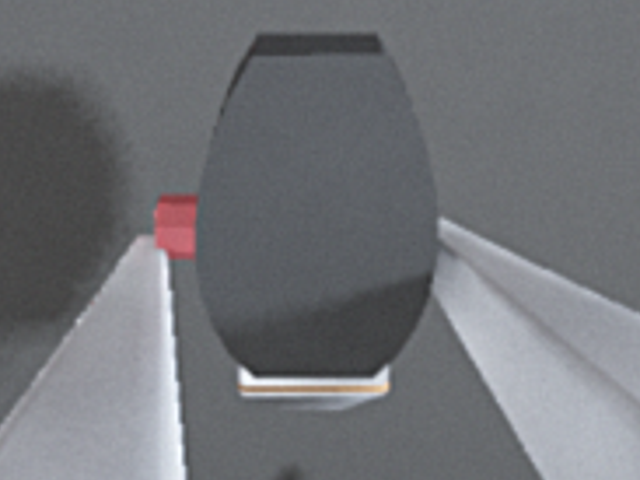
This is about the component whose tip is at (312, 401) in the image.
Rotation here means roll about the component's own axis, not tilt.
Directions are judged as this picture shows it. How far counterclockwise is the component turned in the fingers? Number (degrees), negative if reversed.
-9.8
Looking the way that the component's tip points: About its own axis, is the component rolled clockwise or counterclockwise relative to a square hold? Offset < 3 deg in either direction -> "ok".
clockwise
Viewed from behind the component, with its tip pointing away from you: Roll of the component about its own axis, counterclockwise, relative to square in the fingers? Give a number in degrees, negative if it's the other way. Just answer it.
-9.8
